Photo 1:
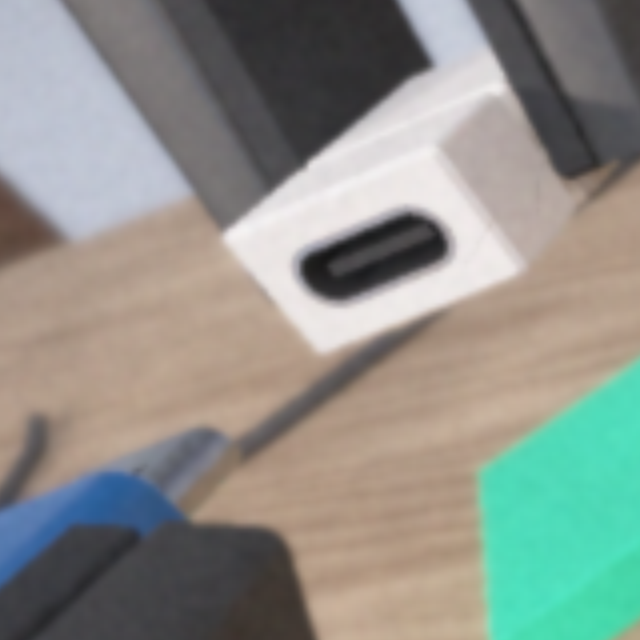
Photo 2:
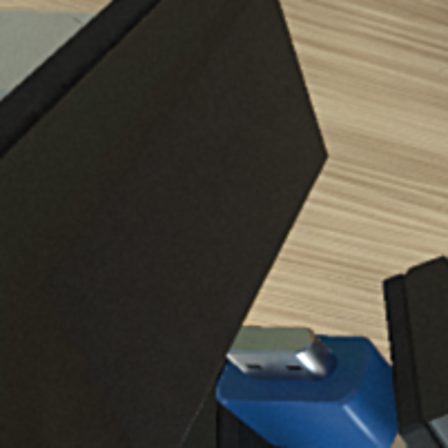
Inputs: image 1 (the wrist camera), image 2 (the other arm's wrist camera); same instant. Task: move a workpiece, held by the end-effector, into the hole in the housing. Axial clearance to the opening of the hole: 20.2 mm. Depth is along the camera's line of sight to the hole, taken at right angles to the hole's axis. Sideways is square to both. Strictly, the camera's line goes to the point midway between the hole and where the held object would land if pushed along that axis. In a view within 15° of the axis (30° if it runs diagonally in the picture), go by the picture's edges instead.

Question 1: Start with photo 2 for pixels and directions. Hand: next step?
It's lined up and straight, so push it straight in.
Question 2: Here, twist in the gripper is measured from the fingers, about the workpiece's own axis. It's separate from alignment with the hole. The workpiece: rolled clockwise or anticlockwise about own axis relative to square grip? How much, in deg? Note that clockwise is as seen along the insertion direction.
anticlockwise, 25 deg
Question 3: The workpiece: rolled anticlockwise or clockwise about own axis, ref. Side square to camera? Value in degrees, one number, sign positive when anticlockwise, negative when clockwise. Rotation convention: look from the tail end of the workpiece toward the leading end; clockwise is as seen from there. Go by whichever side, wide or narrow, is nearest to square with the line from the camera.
-34
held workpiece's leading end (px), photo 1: (161, 468)
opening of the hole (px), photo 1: (374, 257)
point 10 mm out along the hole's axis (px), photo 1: (280, 350)
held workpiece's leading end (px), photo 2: (266, 339)
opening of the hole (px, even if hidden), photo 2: (165, 237)
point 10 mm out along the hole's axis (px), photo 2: (219, 292)
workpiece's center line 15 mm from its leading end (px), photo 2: (322, 395)
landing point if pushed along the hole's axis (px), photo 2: (165, 237)
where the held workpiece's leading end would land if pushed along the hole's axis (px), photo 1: (373, 257)
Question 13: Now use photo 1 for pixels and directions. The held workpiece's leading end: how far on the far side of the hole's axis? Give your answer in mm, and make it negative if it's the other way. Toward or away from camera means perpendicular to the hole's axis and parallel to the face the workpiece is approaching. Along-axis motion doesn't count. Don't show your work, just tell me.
0.0
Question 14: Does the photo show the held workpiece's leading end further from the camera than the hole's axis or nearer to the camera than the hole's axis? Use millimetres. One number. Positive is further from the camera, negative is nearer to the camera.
0.0
